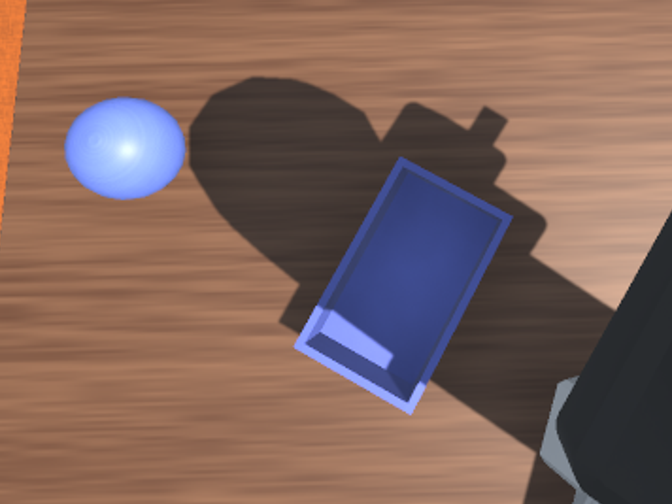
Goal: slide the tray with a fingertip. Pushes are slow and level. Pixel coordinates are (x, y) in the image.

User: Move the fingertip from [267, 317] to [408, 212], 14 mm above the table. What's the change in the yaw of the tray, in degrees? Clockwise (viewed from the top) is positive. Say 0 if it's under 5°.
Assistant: 11

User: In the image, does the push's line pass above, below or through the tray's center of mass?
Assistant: Above it

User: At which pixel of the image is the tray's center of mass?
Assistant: [409, 276]
